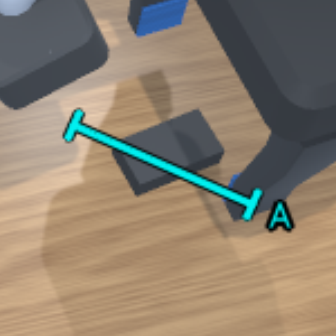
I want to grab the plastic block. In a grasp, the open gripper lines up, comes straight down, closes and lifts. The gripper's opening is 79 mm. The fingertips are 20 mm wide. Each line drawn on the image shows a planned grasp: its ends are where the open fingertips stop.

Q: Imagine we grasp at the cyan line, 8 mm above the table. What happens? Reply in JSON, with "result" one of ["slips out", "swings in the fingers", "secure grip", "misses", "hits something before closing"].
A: {"result": "secure grip"}
